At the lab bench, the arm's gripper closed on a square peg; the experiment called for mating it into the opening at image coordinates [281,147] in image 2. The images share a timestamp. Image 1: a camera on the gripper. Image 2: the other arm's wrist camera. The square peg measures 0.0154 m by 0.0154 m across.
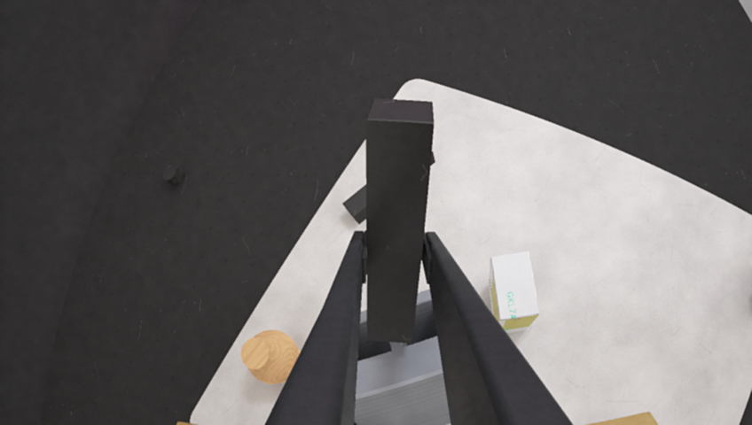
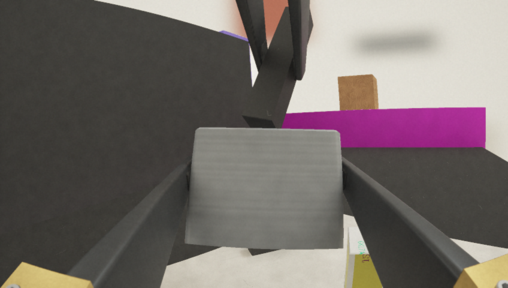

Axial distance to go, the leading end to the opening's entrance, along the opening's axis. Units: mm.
9.2 mm

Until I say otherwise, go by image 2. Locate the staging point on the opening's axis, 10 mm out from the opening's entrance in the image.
(281,128)

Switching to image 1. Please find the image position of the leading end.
(391,325)

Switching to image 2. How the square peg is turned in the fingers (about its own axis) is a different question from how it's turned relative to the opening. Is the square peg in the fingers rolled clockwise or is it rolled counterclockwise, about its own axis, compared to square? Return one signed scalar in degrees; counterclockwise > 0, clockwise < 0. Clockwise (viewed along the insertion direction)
-5.3

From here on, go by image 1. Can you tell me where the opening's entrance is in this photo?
(420,321)

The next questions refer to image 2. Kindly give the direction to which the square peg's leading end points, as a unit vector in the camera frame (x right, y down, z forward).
[-0.32, 0.90, -0.30]

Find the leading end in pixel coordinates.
(260,125)

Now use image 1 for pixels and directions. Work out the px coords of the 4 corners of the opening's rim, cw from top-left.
(393,311), (435,297), (448,331), (403,346)

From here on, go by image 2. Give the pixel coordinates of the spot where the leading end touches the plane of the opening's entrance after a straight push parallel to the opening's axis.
(260,143)

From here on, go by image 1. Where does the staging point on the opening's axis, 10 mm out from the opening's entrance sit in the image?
(415,305)

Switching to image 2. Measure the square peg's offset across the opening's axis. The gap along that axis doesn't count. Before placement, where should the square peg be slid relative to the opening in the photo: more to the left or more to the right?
It should be slid more to the right.

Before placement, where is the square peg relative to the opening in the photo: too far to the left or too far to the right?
It's too far to the left.

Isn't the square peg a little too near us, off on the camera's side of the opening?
Yes

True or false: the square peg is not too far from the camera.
True

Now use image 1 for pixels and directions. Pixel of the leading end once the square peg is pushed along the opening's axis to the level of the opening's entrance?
(397,339)

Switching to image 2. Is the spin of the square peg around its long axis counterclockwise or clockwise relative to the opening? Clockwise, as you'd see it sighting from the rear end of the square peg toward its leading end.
clockwise

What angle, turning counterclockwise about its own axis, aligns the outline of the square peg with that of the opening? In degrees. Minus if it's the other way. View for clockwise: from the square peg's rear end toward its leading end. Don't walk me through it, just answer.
+16.0

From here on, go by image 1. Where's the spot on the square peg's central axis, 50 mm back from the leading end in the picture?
(397,209)
